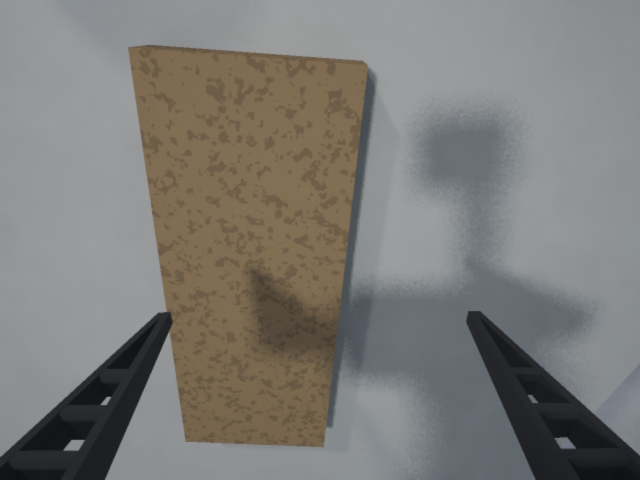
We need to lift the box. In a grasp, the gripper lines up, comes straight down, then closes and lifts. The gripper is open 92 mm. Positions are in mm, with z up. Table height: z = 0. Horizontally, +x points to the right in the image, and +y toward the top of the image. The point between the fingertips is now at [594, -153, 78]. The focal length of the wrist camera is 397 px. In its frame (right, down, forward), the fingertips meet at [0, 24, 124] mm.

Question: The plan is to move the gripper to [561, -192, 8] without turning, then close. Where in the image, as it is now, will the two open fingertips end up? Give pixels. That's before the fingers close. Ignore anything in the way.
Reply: [165, 287] and [344, 286]

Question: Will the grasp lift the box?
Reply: Yes

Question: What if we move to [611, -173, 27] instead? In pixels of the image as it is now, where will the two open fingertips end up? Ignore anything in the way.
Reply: [255, 277] and [460, 276]

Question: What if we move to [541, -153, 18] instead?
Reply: [96, 229] and [304, 229]

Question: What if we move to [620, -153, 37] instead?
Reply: [269, 250] and [497, 249]

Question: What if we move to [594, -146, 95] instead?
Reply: [146, 336] and [492, 335]
